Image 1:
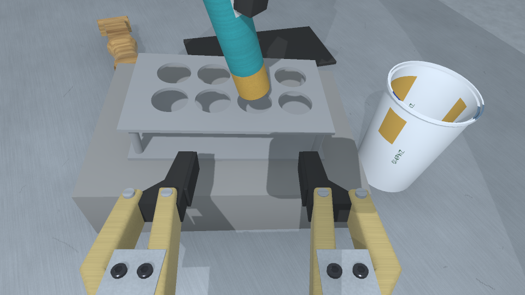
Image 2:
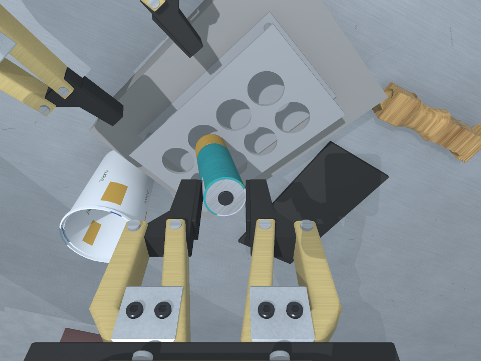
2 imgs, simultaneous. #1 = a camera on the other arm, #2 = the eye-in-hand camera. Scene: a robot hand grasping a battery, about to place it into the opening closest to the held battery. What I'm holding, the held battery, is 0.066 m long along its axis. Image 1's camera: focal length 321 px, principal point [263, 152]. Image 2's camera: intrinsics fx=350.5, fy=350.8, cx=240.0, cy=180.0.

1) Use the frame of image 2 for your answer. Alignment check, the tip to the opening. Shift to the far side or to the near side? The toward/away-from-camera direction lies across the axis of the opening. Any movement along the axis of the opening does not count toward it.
Near side
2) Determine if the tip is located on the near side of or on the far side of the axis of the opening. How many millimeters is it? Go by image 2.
Far side, 3 mm
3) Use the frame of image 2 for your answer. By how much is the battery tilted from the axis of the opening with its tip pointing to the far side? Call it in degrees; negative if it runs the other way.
16.6
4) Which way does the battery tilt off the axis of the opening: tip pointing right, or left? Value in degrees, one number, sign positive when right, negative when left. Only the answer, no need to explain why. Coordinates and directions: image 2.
-7.0
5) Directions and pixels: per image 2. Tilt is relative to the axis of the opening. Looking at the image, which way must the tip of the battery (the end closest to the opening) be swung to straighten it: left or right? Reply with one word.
right
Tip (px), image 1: [254, 88]
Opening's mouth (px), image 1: [254, 101]
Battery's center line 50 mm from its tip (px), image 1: [228, 8]
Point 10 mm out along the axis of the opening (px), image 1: [256, 87]
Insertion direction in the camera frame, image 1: [-0.10, 0.62, 0.78]
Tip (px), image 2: [211, 149]
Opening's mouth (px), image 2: [204, 139]
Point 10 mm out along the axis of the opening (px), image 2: [203, 148]
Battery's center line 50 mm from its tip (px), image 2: [221, 183]
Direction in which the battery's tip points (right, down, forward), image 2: [-0.17, -0.39, 0.90]
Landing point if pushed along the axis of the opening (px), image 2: [211, 144]
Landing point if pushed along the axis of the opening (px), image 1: [253, 95]
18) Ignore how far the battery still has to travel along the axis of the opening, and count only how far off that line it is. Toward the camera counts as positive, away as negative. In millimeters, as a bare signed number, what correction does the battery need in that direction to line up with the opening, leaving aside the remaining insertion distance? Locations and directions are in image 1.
5
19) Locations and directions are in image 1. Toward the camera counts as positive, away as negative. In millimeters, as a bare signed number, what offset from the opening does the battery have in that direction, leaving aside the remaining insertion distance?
-5
